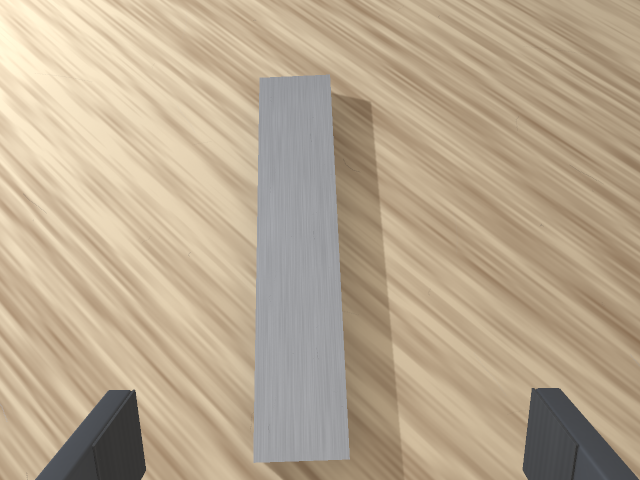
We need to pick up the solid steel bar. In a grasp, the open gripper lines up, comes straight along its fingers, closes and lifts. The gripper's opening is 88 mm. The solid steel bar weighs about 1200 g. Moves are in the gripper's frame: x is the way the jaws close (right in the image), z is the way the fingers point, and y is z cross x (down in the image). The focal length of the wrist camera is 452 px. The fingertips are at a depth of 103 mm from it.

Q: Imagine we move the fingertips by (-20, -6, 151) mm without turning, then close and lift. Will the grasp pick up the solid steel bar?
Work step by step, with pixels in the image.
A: Open fingertips: (213, 240) and (373, 238)
Their height above the table: 9 mm
Way in: clear.
The fingers overlap it by 17 mm from their tips.
Width at the pads: 43 mm
Once gripped, the pads press on it head-on.
Weight: about 1200 g
Center of mass: (298, 244)
The pads can hold that.
Answer: Yes
